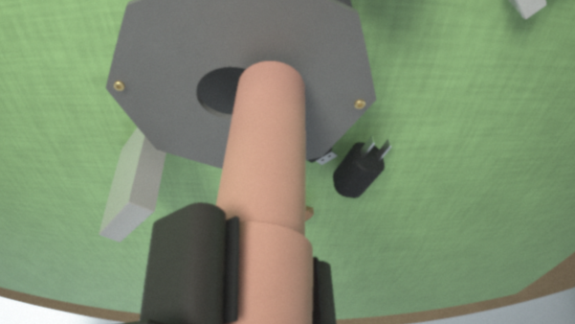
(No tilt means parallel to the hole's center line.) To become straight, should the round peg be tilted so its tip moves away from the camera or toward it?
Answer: It should be tilted so its tip moves toward the camera.
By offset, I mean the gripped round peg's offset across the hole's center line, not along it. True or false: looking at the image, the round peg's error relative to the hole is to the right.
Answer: True
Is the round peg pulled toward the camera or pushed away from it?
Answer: pulled
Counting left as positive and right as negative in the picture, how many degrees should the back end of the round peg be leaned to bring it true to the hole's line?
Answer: -4°
